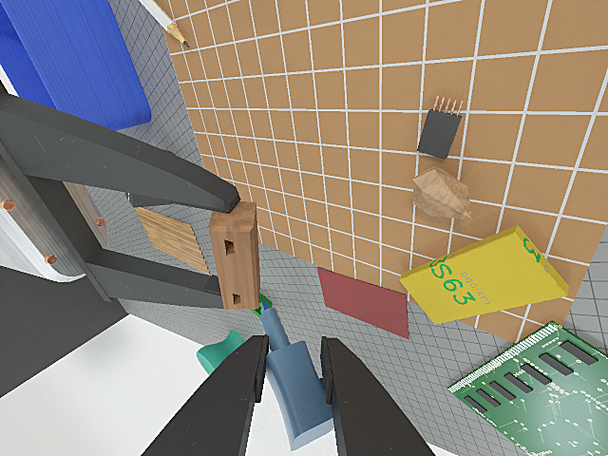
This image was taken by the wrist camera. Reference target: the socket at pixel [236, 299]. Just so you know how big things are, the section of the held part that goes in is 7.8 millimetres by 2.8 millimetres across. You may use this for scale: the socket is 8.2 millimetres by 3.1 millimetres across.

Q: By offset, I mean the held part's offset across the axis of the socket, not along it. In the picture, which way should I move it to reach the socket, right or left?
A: left
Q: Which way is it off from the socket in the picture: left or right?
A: Right
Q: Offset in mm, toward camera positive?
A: 3.1 mm
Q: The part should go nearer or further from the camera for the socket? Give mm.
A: Further, 3.1 mm.
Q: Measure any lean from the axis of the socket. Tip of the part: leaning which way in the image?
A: Left
